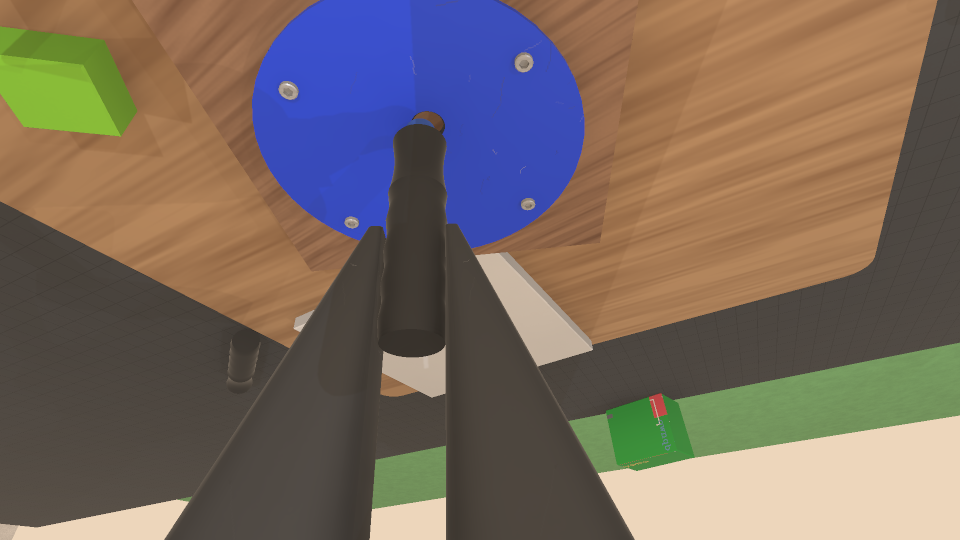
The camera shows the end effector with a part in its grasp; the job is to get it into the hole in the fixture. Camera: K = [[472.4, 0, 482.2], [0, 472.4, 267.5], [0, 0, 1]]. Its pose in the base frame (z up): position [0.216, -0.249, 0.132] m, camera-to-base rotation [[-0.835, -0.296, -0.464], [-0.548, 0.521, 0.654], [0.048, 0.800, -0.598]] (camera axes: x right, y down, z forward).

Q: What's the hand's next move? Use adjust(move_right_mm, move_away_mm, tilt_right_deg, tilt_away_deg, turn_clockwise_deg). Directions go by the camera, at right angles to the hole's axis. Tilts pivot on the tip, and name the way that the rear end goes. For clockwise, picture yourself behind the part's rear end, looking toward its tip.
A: adjust(2.0, 0.1, 0, -3, 0)
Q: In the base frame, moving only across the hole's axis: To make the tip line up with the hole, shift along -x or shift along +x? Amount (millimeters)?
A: 2 mm -x
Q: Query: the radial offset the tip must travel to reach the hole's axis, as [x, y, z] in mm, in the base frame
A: [-1.8, -0.8, 0.0]
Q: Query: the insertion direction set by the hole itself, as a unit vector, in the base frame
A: [0.00, 0.00, -1.00]
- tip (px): x=420, y=129
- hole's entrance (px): x=427, y=125
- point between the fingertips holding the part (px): x=416, y=239
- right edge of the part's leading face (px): x=435, y=130
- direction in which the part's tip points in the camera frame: [-0.05, -0.83, 0.56]
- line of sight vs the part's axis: 40°
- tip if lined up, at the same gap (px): x=427, y=130
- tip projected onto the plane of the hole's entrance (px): x=420, y=125
